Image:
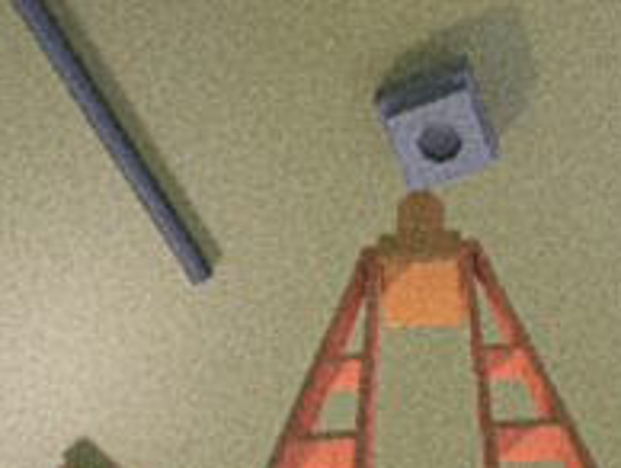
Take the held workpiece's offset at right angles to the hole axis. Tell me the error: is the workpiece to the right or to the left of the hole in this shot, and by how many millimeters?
To the left, 4.7 millimeters
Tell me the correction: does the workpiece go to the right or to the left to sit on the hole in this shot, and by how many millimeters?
To the right, 4.7 millimeters
